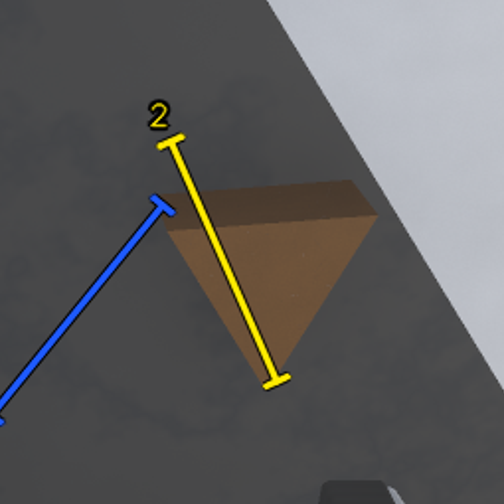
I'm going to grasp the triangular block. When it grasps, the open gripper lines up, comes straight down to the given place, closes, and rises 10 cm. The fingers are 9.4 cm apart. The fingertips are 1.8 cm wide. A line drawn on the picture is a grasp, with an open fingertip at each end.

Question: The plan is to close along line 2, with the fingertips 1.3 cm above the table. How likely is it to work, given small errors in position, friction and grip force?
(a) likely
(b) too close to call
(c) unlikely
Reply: a
